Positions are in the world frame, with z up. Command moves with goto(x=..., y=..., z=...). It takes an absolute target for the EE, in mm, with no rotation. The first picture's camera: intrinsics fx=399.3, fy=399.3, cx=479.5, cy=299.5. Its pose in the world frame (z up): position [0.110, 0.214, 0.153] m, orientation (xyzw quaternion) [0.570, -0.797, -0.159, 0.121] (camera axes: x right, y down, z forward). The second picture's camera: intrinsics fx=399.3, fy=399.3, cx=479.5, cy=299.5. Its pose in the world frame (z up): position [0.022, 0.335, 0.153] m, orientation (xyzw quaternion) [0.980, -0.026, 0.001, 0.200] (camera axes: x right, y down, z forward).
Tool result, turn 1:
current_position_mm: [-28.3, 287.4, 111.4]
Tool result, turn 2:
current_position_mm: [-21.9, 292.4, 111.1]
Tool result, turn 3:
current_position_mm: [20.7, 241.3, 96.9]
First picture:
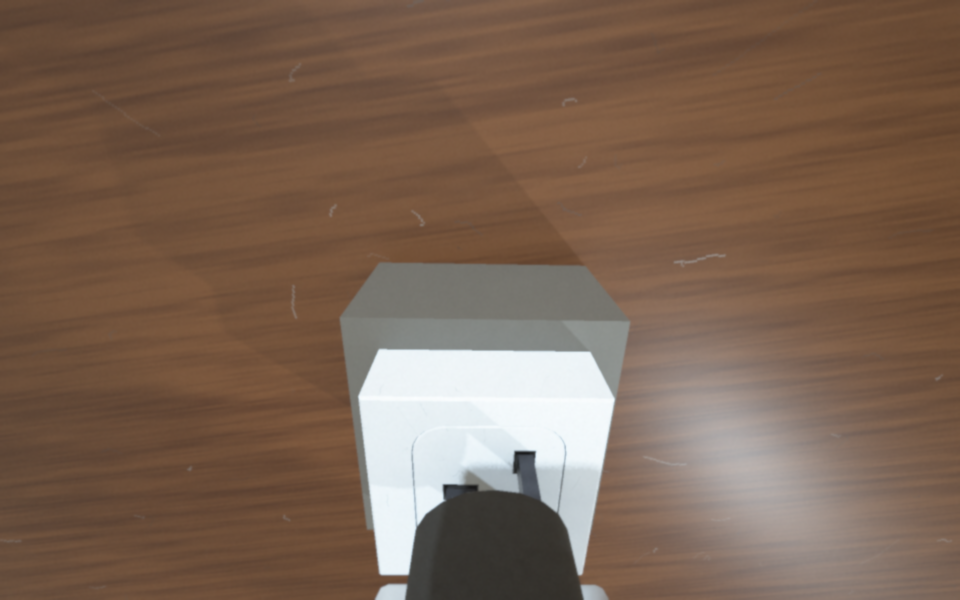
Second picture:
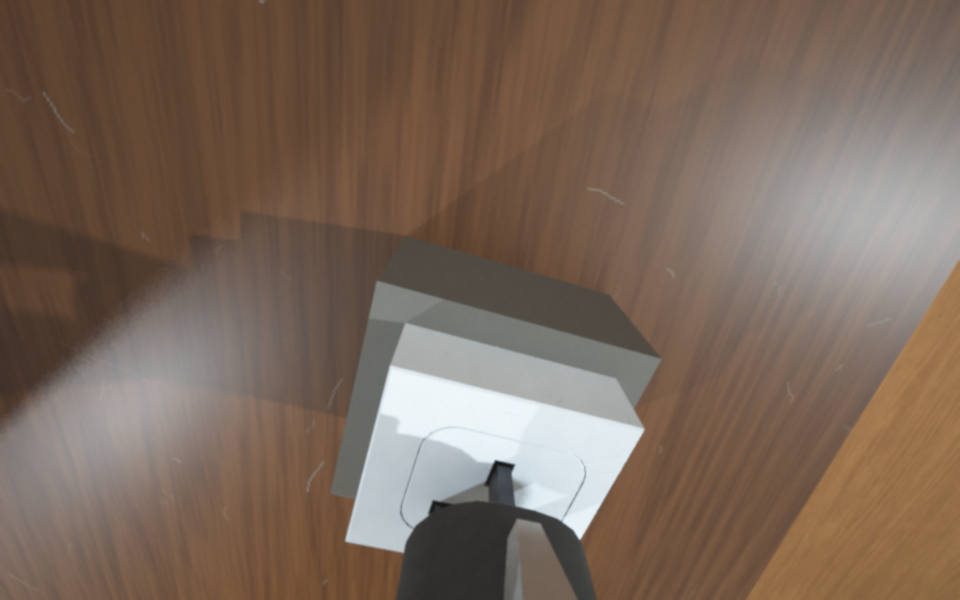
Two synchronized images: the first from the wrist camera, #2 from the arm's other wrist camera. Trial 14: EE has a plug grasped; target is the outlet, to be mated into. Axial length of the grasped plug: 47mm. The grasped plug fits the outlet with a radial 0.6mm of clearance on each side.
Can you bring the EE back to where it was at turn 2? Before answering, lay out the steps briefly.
Now at [20.7, 241.3, 96.9]
Move by [-42.6, 51.1, 14.2]
x: 20.7 - 42.6 = -21.9
y: 241.3 + 51.1 = 292.4
z: 96.9 + 14.2 = 111.1
Answer: goto(x=-21.9, y=292.4, z=111.1)
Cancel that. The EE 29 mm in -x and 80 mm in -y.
goto(x=-8.3, y=161.3, z=96.9)
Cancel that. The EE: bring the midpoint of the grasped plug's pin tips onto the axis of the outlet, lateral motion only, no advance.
goto(x=20.7, y=241.4, z=96.9)
